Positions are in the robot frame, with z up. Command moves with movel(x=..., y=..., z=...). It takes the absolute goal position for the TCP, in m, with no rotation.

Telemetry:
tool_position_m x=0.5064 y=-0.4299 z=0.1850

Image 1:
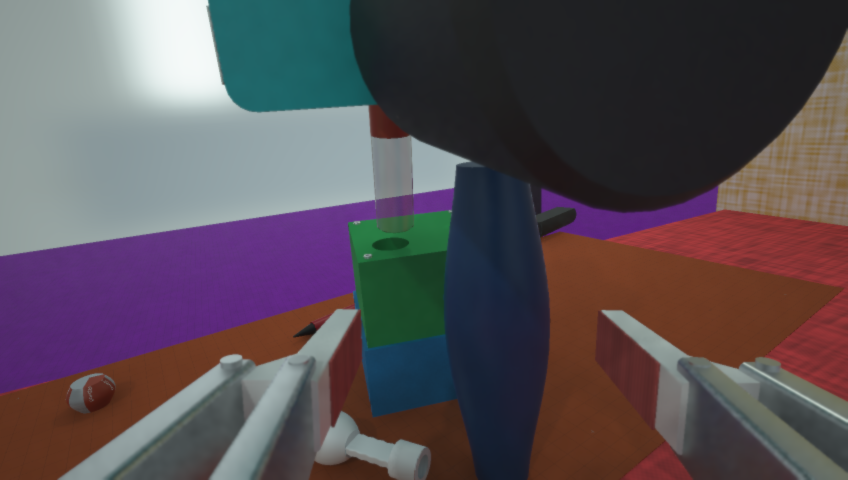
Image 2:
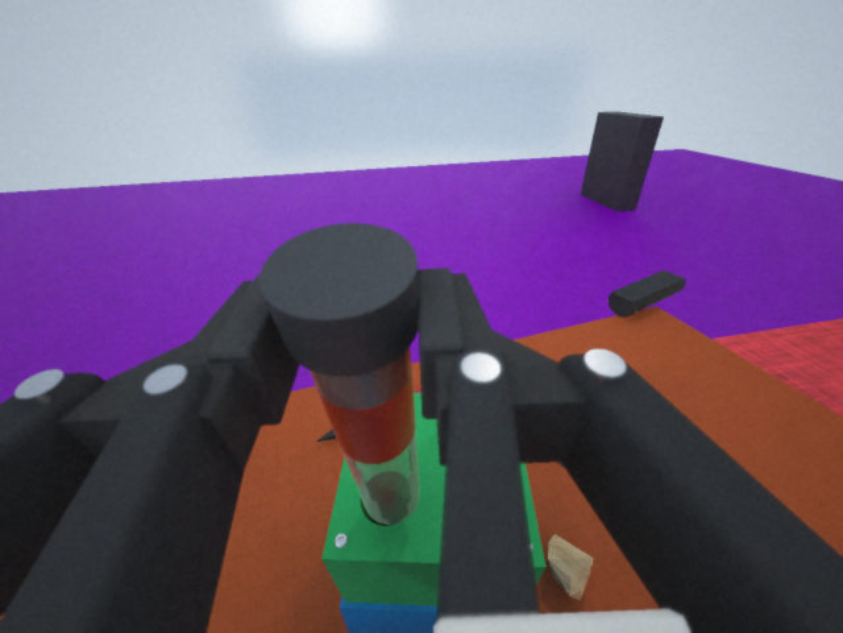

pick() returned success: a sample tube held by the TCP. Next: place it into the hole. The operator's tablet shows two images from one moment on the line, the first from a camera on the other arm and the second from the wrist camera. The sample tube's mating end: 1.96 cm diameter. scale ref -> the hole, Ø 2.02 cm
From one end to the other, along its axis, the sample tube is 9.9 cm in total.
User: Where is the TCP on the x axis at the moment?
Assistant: 0.5064
